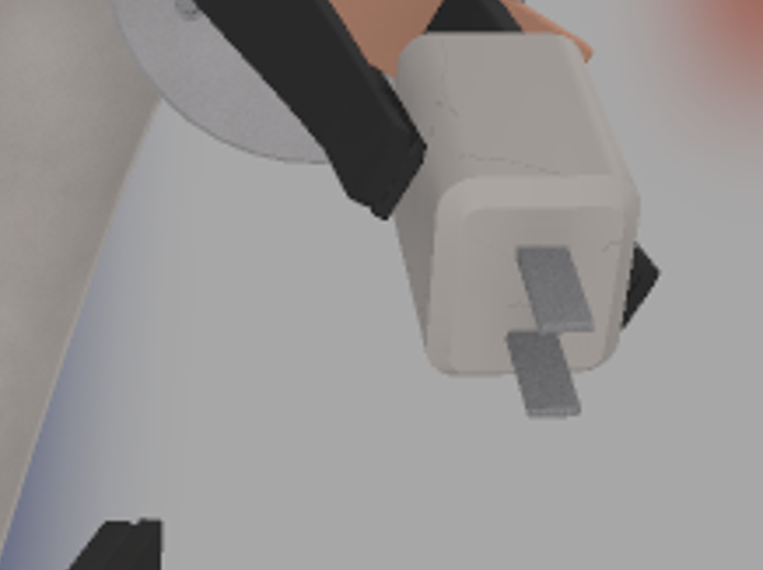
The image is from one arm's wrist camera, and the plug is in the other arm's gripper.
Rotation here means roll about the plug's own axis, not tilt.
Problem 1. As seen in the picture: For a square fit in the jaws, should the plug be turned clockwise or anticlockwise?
clockwise
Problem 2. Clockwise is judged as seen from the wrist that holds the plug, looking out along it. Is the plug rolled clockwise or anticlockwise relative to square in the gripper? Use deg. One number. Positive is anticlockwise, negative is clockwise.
-31
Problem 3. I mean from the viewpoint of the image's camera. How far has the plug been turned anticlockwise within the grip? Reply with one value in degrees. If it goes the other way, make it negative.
31
